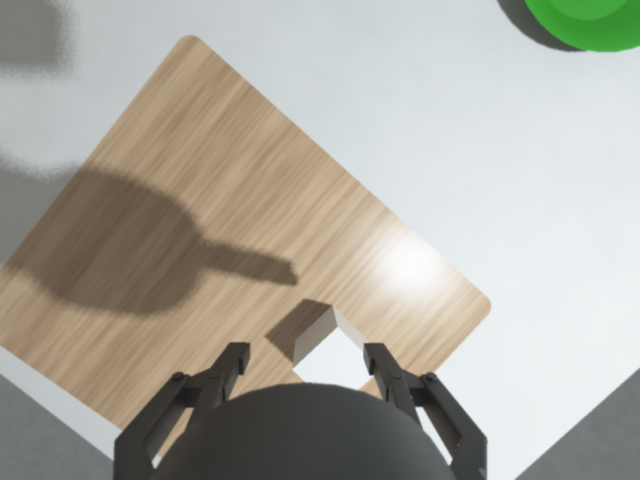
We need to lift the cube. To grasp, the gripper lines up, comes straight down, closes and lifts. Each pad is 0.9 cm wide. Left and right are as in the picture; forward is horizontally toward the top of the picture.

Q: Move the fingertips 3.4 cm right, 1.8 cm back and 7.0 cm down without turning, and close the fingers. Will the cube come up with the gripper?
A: No
